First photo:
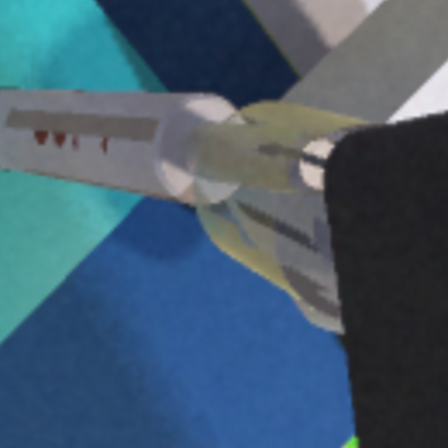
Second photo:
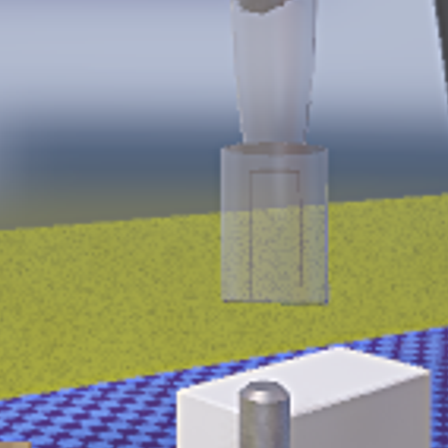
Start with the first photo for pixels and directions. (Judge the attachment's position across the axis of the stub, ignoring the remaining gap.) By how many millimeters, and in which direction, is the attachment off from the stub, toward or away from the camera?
10 mm toward the camera
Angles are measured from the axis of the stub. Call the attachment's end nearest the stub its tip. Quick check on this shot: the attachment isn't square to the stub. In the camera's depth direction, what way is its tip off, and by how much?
Away from the camera, 11°
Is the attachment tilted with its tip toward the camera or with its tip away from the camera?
It's tilted 11° with its tip away from the camera.
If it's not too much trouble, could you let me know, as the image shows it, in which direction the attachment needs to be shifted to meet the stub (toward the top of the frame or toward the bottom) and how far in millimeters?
Toward the top of the frame, 2 mm
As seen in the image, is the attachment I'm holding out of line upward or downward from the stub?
downward
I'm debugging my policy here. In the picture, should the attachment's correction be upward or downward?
Upward
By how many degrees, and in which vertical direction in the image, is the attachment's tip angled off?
5° up
